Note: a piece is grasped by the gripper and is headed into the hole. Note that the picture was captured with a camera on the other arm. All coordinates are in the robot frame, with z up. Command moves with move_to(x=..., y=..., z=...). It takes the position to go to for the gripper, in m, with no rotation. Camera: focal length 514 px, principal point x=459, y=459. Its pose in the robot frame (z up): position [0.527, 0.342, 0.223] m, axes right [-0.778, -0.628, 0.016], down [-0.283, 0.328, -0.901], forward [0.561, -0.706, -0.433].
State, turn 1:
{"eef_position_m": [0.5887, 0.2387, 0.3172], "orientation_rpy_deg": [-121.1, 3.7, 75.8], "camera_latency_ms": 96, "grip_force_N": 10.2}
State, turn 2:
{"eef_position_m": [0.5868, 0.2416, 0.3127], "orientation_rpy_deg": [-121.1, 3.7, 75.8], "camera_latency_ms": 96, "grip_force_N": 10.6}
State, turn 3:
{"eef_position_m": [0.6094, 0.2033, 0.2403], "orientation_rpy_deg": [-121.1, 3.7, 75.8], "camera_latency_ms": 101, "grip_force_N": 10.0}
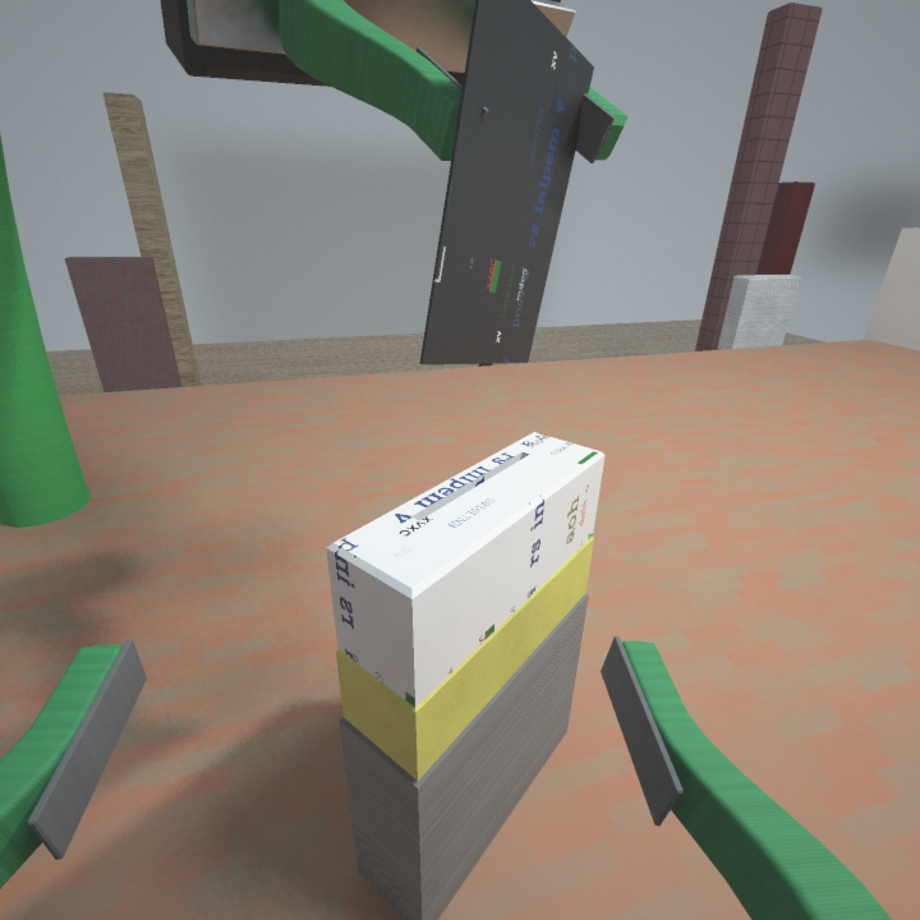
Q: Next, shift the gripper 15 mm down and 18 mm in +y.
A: move_to(x=0.6094, y=0.2213, z=0.2253)
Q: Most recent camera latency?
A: 101 ms
